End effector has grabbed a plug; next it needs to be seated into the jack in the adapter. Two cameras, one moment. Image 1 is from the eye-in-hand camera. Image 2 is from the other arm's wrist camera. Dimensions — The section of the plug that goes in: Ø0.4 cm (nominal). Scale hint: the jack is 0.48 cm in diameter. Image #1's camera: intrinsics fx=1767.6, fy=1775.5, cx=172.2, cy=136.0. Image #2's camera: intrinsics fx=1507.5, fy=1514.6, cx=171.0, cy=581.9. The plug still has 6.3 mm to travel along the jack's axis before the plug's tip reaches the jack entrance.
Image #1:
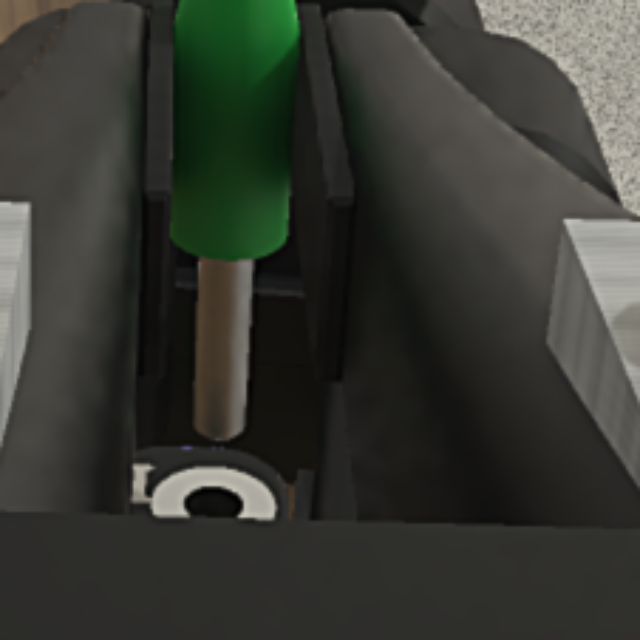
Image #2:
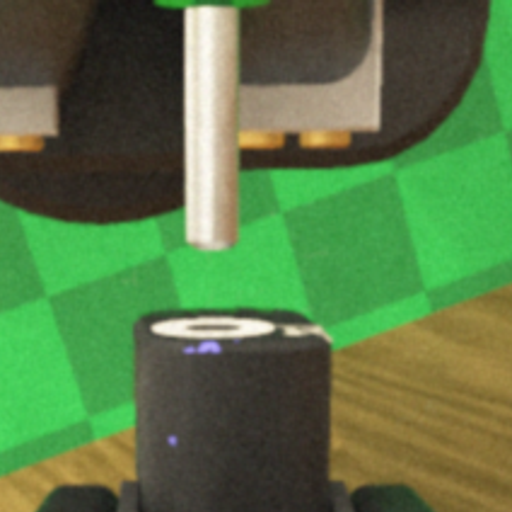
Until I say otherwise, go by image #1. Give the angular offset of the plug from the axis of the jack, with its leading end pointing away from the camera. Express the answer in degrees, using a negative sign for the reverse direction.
3
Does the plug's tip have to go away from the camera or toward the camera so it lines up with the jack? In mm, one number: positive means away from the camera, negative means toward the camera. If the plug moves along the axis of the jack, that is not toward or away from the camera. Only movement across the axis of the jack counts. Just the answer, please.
-1.2
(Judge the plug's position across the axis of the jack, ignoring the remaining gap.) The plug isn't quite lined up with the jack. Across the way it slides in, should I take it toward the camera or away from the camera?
toward
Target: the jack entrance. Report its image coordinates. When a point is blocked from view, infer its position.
(213, 504)
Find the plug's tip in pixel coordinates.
(218, 429)
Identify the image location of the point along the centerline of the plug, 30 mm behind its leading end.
(234, 81)
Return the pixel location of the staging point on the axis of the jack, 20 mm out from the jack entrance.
(224, 282)
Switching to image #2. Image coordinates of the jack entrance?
(213, 328)
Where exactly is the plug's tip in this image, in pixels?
(212, 248)
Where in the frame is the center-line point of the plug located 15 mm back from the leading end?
(212, 43)
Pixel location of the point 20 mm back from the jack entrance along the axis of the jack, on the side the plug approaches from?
(212, 61)
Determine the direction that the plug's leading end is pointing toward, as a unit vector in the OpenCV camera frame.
[0.01, 0.97, 0.25]
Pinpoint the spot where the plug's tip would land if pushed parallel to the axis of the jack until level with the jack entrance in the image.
(213, 330)
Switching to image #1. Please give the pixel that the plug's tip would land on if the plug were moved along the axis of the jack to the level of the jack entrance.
(215, 495)
